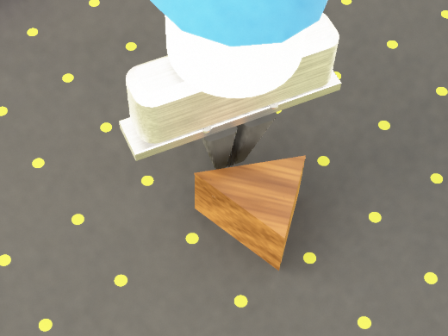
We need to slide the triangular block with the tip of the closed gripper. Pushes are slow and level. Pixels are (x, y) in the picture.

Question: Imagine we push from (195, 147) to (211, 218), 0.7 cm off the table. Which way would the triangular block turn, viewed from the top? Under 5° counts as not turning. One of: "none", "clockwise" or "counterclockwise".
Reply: counterclockwise

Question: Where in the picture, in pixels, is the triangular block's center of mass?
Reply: (259, 206)

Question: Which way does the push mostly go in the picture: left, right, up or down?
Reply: down
